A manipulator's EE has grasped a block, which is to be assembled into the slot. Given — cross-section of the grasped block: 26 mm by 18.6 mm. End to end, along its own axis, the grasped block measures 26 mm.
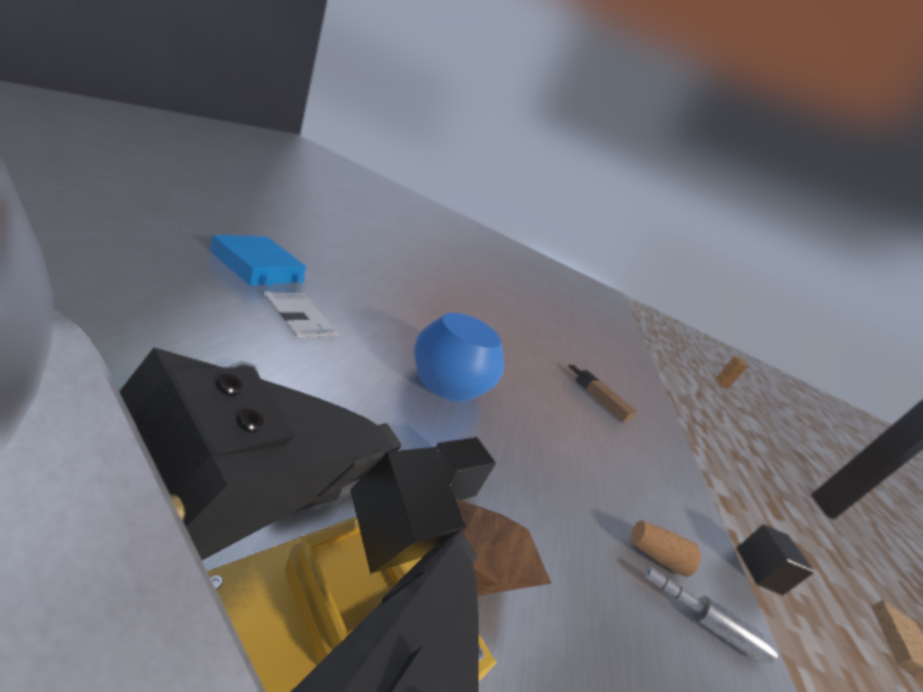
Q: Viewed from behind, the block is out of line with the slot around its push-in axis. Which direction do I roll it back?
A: Counterclockwise
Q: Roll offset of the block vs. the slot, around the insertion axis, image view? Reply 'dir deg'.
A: cw 6
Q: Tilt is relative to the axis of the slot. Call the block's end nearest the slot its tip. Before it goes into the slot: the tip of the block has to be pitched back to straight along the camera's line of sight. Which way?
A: Toward the lens
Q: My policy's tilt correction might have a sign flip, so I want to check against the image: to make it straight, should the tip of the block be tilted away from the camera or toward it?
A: The tip should be tilted toward the camera.
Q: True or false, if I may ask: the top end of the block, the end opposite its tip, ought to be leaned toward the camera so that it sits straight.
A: False
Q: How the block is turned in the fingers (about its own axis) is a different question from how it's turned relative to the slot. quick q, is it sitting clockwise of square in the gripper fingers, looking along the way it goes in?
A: yes
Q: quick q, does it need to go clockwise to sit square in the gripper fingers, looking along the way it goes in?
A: no
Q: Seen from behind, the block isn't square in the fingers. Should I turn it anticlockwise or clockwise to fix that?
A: anticlockwise
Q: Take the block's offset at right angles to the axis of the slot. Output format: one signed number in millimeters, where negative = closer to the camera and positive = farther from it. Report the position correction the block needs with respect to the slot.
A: -6.7
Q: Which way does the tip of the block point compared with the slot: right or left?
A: Left
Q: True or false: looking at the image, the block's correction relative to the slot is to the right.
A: False
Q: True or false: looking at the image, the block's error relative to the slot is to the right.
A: True
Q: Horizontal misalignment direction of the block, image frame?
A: right
